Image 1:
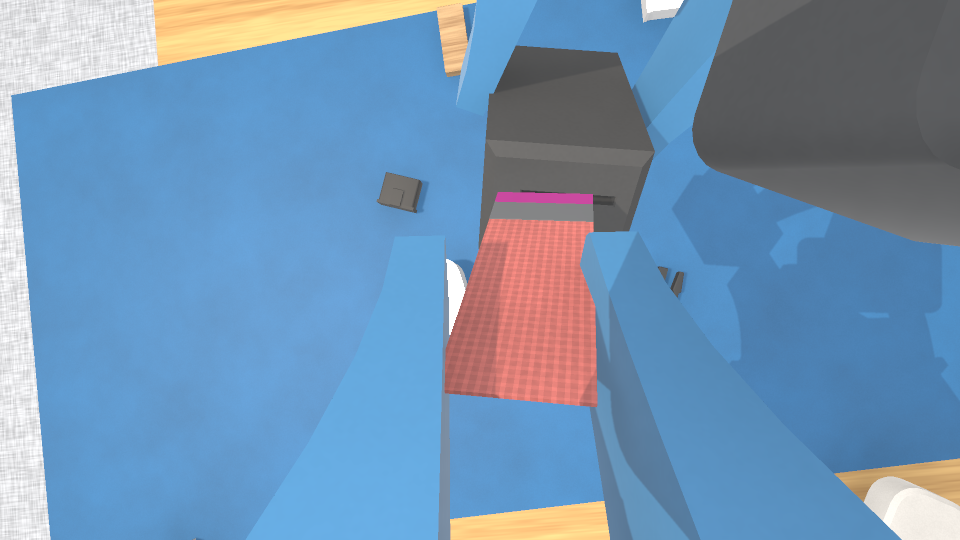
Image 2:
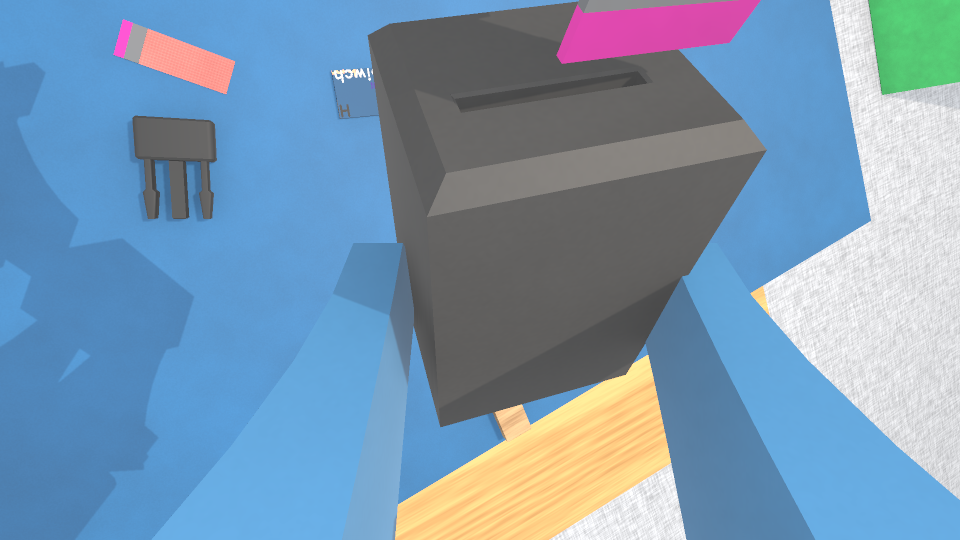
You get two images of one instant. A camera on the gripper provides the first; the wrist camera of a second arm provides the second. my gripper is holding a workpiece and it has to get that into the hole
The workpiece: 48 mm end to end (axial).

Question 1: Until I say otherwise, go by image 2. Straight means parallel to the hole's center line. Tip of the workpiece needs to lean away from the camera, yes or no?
No
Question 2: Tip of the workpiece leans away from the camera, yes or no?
Yes
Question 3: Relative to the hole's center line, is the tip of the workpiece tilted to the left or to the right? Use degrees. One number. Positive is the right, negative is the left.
-11.6
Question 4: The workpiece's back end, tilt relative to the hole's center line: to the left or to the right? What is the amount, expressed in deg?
Right, 11.6 degrees
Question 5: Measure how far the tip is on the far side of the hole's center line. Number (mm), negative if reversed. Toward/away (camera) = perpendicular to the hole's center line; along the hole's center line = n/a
-0.8
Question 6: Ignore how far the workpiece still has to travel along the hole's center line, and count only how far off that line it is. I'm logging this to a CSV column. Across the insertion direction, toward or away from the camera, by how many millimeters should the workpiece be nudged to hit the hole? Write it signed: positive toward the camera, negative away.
-0.8
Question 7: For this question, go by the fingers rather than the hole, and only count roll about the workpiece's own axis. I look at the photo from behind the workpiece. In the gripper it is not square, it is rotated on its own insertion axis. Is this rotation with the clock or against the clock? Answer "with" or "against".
against
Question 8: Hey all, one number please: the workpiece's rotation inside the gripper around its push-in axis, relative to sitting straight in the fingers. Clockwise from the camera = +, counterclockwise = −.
-3.0°
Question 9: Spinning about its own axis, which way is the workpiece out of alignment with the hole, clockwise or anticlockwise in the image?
It's out anticlockwise.
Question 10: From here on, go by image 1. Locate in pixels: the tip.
(544, 195)
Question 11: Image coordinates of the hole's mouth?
(567, 198)
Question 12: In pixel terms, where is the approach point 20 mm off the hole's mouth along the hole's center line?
(577, 271)
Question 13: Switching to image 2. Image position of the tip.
(649, 48)
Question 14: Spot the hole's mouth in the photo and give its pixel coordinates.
(554, 88)
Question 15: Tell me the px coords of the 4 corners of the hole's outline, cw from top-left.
(454, 95), (638, 68), (649, 81), (461, 110)
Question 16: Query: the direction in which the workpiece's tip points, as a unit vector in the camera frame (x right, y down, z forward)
[-0.21, 0.48, 0.85]
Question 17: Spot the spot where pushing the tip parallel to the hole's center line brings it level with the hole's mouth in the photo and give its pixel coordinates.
(629, 108)
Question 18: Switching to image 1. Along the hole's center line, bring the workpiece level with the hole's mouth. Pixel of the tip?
(543, 177)
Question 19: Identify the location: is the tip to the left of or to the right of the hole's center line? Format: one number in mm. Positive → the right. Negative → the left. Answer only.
-4.1
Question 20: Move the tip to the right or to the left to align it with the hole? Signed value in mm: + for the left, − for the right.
-4.1
